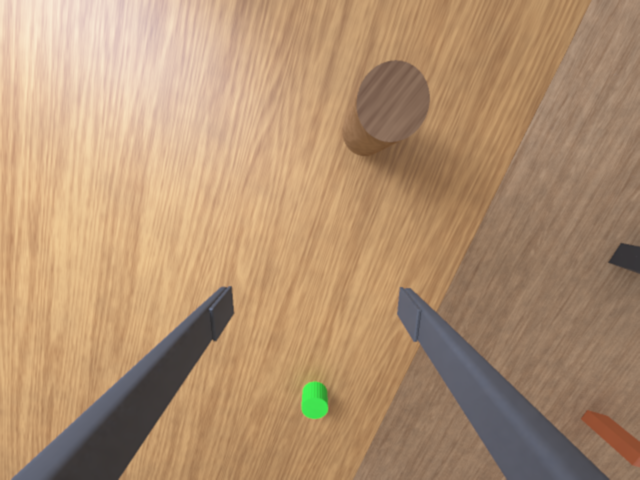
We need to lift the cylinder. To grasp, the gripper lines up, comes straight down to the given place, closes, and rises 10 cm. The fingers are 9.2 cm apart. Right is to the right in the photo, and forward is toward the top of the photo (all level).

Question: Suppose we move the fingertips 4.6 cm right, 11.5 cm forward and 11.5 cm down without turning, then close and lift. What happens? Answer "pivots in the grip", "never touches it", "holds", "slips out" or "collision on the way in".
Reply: holds

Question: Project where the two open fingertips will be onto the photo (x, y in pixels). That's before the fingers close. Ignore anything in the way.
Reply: (316, 124) and (416, 125)

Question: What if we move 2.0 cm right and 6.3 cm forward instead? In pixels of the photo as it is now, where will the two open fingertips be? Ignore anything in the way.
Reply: (262, 182) and (447, 184)

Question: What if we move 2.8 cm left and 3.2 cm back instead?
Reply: (189, 349) and (346, 349)

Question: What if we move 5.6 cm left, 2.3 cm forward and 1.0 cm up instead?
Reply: (107, 267) and (295, 269)
